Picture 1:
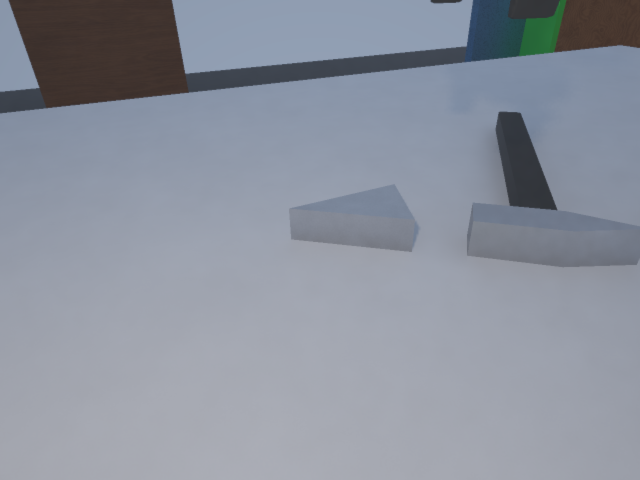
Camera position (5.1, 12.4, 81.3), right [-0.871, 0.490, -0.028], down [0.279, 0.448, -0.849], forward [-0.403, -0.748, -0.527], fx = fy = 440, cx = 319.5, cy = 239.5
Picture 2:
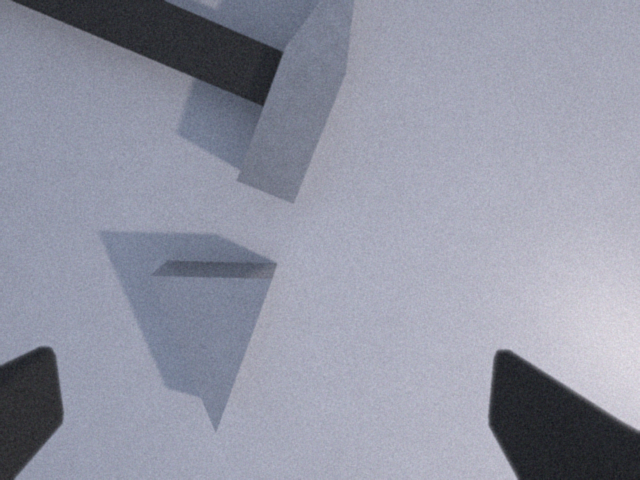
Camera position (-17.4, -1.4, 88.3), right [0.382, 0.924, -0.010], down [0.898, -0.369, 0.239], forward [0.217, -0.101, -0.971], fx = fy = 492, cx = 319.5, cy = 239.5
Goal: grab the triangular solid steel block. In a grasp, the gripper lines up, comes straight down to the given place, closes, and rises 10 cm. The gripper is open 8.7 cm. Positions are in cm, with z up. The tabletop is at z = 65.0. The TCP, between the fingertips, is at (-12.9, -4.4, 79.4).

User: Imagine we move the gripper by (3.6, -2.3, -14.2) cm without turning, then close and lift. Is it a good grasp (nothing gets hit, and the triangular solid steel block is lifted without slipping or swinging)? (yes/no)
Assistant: no
